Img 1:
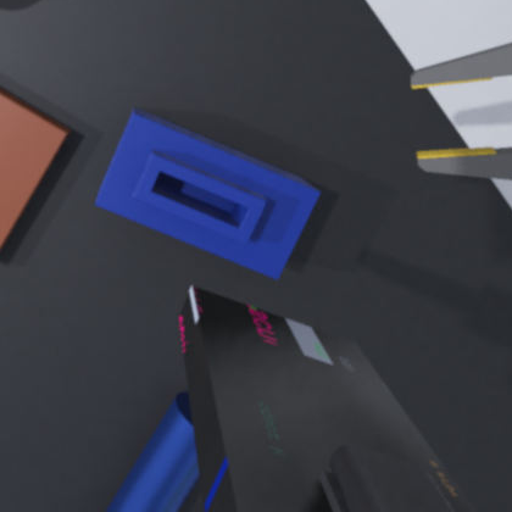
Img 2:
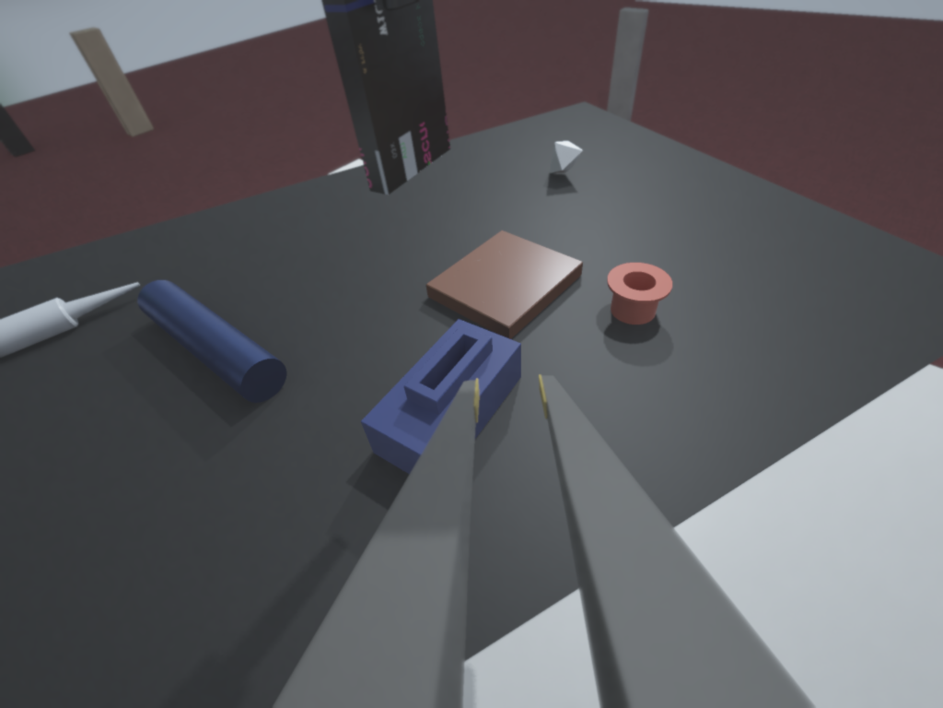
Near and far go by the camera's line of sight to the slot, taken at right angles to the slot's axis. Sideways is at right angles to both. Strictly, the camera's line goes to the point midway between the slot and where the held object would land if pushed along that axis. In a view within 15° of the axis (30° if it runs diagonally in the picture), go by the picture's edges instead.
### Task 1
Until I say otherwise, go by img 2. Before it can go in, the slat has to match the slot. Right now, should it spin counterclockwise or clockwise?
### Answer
clockwise

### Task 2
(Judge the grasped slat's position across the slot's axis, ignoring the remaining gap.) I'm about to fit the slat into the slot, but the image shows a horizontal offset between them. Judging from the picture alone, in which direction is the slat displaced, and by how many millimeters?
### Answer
Left, 2.2 mm.

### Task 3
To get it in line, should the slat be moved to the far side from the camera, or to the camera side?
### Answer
To the far side from the camera, 1.9 mm.
